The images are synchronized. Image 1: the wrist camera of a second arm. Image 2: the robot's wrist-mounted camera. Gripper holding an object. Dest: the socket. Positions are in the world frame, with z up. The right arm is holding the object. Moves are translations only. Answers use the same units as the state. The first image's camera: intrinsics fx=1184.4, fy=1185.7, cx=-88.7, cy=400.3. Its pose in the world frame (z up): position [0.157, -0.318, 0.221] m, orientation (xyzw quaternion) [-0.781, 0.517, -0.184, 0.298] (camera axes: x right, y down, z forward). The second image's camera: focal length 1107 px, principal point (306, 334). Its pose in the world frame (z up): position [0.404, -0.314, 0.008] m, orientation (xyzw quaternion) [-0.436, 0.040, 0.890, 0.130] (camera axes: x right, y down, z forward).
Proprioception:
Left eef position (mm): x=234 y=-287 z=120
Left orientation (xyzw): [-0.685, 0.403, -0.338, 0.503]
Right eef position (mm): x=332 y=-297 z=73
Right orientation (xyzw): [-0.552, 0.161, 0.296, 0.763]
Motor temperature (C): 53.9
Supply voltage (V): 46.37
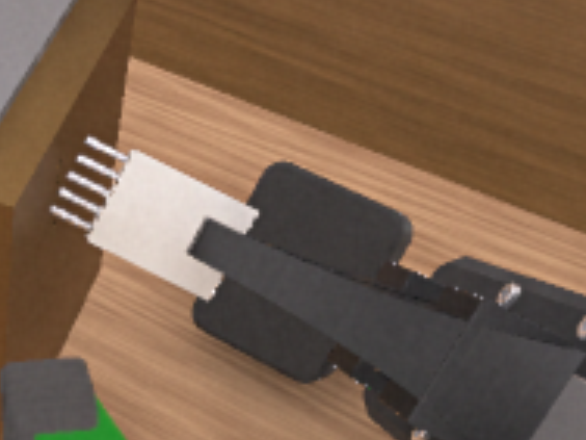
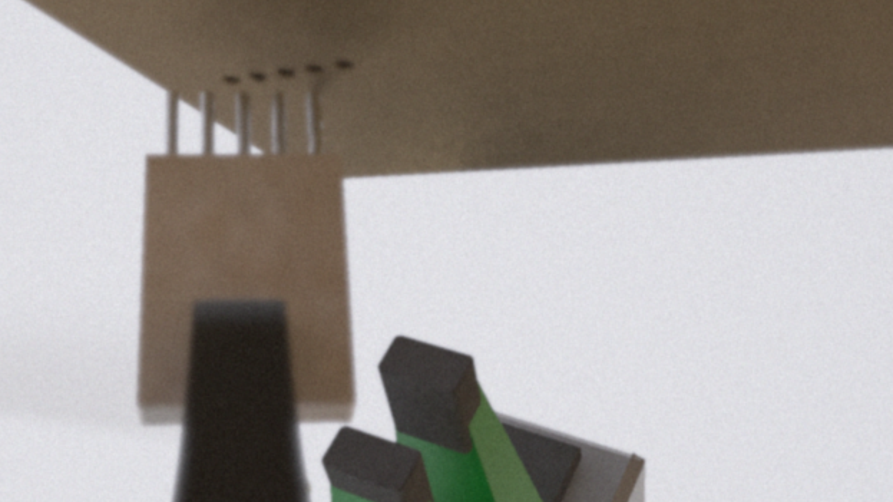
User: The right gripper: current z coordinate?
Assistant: 73
